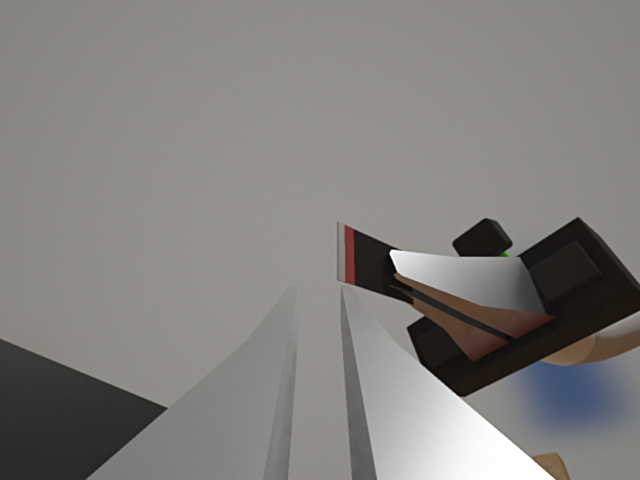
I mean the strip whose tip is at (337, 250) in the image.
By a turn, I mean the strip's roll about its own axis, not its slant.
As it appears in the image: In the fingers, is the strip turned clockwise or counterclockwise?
Clockwise
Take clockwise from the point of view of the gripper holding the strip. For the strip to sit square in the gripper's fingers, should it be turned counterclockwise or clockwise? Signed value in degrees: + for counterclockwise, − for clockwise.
-19.8
